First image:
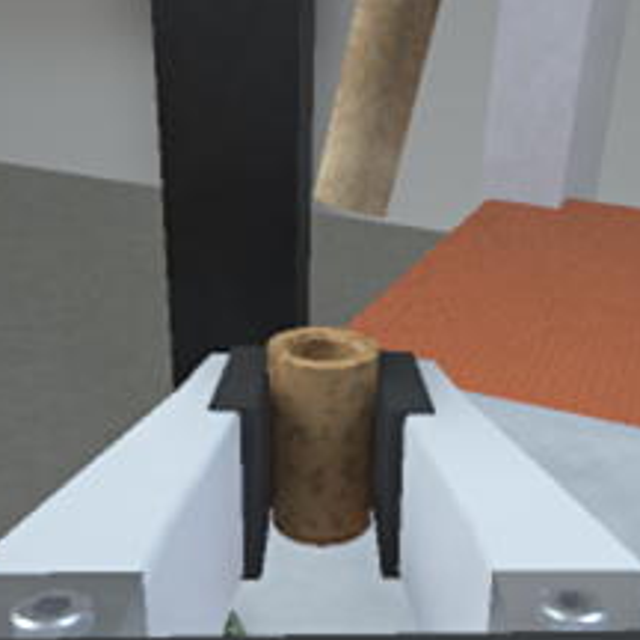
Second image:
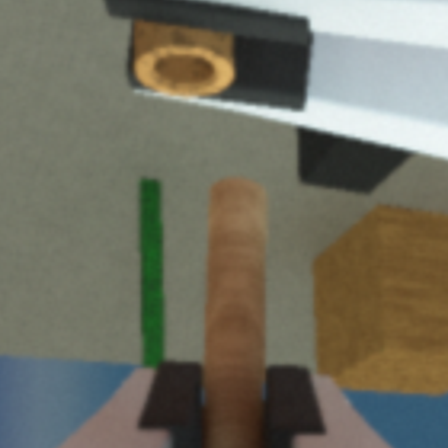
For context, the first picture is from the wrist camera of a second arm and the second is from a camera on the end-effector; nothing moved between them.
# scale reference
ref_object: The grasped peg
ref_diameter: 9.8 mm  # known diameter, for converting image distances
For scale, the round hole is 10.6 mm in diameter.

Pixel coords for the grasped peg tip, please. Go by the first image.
x=350, y=204

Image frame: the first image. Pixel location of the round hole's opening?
x=323, y=346

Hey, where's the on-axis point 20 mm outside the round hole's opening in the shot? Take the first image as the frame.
x=325, y=214

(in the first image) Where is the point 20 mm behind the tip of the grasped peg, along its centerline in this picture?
x=389, y=43

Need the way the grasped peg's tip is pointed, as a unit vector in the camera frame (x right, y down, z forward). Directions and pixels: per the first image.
[-0.28, 0.86, 0.42]

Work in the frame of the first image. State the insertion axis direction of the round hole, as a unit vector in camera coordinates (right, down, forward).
[-0.07, 0.87, 0.49]

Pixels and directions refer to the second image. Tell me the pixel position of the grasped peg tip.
x=238, y=195

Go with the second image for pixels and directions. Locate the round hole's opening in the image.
x=184, y=72

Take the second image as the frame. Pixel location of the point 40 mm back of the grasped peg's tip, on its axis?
x=233, y=412

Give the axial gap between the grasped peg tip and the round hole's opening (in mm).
23 mm

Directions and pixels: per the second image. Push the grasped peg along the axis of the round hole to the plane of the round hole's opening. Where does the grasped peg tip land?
x=234, y=62

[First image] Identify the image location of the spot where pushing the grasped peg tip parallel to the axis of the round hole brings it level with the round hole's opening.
x=347, y=369

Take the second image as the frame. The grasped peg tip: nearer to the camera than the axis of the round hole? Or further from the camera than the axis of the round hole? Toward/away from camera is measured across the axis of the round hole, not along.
nearer

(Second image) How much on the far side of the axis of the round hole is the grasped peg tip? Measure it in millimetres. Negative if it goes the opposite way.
-4

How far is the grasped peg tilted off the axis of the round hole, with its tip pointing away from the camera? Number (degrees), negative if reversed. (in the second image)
12

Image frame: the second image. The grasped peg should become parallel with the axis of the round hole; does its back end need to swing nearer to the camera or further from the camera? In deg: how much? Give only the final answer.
further, 12°

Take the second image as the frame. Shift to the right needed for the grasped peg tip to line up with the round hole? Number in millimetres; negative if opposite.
-9

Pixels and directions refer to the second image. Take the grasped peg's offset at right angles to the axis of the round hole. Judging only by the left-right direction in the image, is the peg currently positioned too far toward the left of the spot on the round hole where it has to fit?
No
